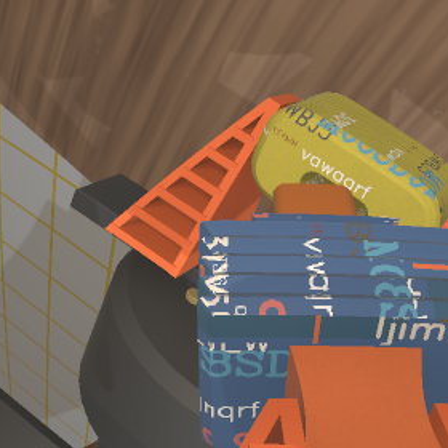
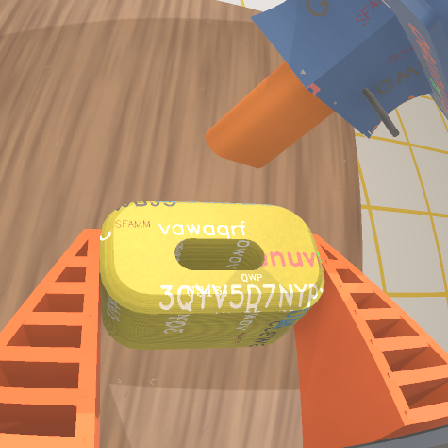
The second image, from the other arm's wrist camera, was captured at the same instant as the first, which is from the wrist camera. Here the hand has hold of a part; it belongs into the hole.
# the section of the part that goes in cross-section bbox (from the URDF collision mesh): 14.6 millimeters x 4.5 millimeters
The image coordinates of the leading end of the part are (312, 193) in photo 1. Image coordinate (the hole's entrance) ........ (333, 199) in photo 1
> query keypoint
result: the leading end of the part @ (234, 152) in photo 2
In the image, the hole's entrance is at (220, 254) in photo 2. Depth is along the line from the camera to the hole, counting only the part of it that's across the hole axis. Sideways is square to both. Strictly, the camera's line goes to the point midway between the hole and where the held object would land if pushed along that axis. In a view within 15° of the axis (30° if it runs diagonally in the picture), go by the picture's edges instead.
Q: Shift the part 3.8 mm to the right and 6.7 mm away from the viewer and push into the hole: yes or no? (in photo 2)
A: No. That move goes the wrong way. Swing the part's back end 28 deg to the left and 17 deg toward the viewer, pivoting on its tip. Turn it 19 deg clockwise, as seen from its back end. Move the part 3.8 mm to the right and 6.7 mm toward the viewer. Then push it straight in.
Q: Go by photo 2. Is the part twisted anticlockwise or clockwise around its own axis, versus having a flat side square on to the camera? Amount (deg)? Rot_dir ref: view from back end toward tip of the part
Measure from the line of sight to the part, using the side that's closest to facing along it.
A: clockwise, 30 deg
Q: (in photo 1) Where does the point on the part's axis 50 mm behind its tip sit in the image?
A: (349, 394)
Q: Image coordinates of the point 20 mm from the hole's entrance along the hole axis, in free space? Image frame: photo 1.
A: (291, 231)
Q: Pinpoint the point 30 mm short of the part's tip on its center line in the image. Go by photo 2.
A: (386, 26)
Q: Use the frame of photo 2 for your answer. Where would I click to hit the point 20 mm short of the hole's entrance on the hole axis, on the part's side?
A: (253, 177)
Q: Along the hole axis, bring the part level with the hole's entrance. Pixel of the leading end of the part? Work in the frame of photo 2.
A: (212, 219)
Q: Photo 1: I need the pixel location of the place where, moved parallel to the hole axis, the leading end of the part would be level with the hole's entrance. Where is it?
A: (347, 169)
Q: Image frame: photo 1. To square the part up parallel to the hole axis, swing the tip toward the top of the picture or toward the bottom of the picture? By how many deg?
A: down, 10 deg
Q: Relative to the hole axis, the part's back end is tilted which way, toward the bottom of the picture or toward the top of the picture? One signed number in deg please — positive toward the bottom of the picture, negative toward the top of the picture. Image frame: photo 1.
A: 10
